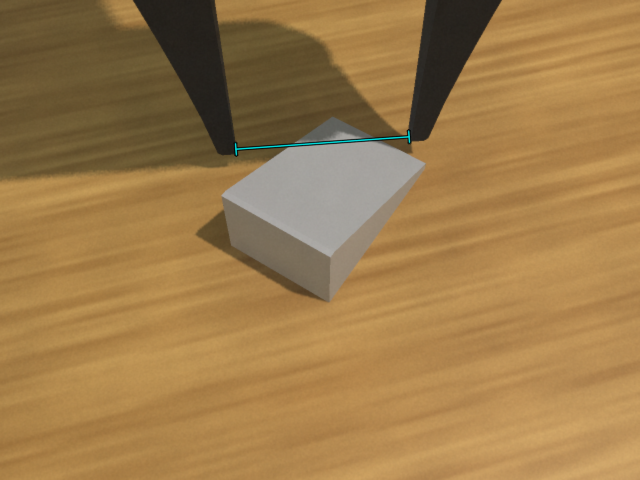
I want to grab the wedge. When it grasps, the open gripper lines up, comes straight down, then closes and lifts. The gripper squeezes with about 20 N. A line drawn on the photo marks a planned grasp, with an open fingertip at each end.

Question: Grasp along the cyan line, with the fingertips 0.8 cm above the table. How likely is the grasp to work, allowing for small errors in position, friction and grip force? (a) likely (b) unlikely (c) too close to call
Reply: b
